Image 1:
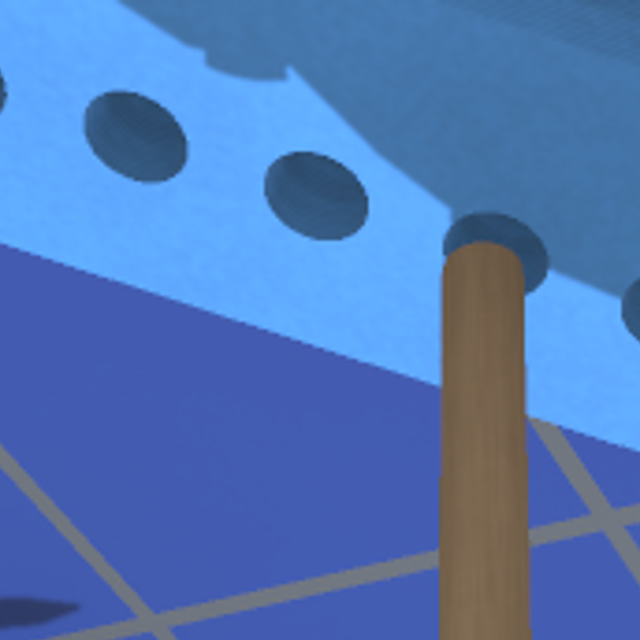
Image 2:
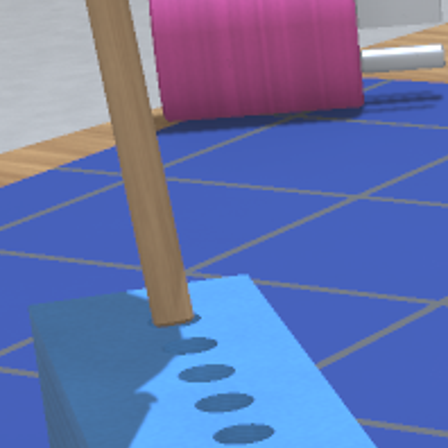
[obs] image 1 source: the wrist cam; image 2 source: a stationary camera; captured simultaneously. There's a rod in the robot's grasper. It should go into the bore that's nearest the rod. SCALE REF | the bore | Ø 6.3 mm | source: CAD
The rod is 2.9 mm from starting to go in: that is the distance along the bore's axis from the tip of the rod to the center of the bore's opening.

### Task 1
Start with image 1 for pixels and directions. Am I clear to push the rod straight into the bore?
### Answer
Not yet. Tilt the rod's rear end 13.3 deg left and 3.4 deg to the far side, pivoting on its leading end. Shift the rod 1.4 mm to the far side. Then guide it straight in.
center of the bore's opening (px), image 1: x=495, y=256
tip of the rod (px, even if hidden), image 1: x=482, y=269
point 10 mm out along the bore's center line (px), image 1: x=454, y=375
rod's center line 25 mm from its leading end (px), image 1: x=484, y=607
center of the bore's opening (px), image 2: x=189, y=345
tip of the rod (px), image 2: x=174, y=324
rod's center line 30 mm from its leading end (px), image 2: x=118, y=55
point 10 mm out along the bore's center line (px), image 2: x=178, y=260
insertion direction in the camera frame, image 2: [0.06, 0.91, 0.41]
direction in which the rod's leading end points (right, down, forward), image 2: [0.17, 0.96, 0.21]
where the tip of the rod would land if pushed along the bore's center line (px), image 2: x=177, y=348
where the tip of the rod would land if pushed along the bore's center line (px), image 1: x=494, y=235

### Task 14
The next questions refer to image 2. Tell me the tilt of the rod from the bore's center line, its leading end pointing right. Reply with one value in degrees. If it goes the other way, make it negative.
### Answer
4.4

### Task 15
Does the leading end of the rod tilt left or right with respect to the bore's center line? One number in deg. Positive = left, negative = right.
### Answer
-4.4
